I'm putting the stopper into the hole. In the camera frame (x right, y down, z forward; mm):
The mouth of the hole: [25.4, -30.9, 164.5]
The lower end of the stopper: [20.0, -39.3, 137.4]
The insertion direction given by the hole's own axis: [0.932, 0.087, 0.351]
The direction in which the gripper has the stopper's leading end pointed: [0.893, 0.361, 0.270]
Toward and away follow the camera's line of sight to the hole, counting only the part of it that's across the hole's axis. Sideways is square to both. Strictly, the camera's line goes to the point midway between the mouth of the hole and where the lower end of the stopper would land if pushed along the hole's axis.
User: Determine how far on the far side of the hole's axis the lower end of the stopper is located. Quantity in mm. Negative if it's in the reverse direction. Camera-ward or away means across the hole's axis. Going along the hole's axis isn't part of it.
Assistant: -20.3
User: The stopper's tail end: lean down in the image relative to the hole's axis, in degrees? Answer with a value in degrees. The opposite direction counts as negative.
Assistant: -14
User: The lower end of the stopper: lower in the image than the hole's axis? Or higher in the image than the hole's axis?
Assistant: Higher
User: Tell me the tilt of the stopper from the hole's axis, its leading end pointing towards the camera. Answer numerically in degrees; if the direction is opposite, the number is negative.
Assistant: +8
